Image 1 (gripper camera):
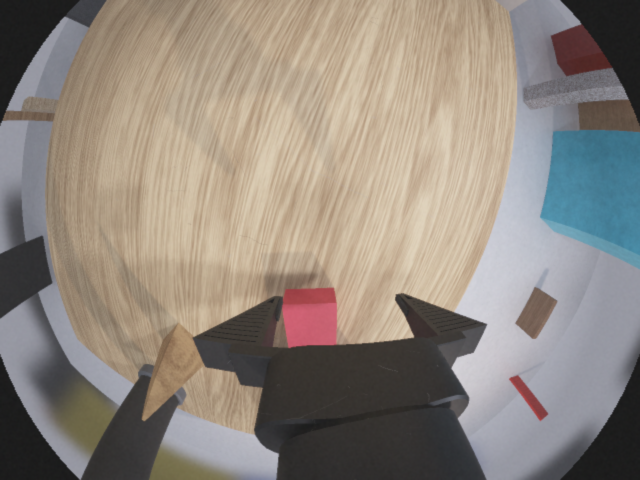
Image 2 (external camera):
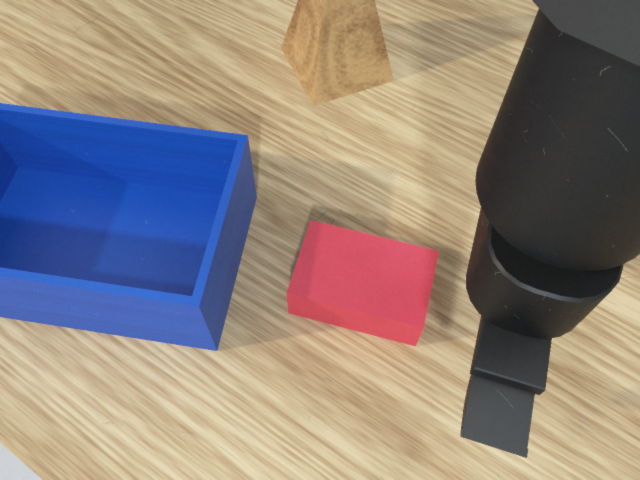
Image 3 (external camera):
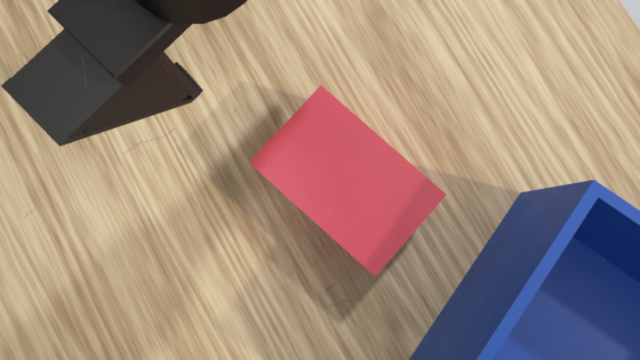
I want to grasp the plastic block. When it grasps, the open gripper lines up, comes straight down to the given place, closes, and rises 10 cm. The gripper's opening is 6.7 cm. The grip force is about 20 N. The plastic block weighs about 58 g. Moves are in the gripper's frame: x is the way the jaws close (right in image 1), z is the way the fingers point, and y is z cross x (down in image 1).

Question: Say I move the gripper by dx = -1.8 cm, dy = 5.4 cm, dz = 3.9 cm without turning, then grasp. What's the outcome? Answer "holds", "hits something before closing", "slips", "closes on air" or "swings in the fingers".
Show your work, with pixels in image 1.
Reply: Open fingertips: (273, 326) and (350, 326)
Their height above the table: 1.4 cm
Way in: clear.
The fingers overlap it by 1.0 cm from their tips.
Width at the pads: 4.1 cm
Once gripped, the pads press on it head-on.
Weight: about 58 g
Center of mass: (311, 326), 0.0 cm horizontally from the middle of where it's gripped
The pads can hold that.
Answer: holds
